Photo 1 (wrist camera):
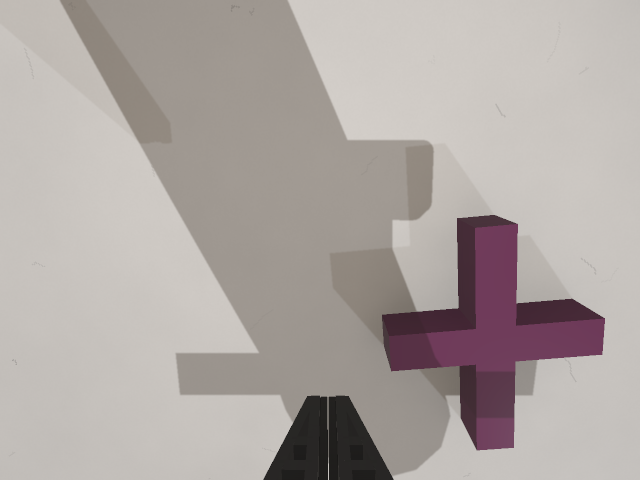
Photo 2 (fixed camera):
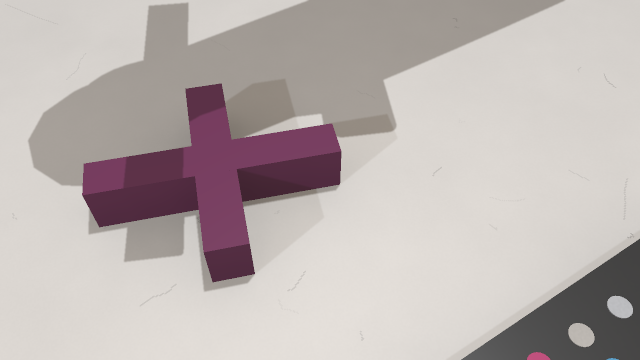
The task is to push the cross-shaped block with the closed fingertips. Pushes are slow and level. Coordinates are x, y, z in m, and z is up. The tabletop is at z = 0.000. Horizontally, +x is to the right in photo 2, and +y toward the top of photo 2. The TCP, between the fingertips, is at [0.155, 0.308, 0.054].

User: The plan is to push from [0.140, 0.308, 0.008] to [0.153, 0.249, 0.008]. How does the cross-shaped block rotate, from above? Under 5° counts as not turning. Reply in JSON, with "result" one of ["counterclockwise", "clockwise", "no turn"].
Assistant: {"result": "counterclockwise"}
